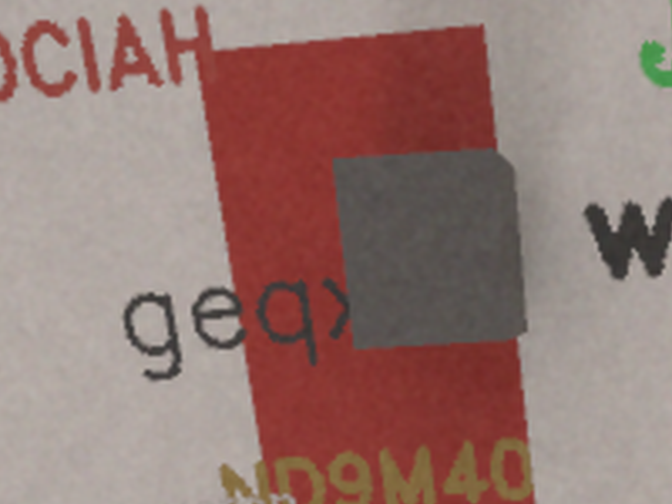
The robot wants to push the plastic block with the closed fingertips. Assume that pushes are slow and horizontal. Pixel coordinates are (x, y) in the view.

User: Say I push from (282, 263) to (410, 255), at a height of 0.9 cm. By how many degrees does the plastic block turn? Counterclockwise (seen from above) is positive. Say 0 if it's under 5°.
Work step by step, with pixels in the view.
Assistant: In the view, it goes mostly right.
The center of mass is at (438, 253). Projected to the push's height, it's at (446, 254).
The push's line passes through the center of mass.
Pushing right, through the center of mass, slides it with almost no turn.
Answer: 0
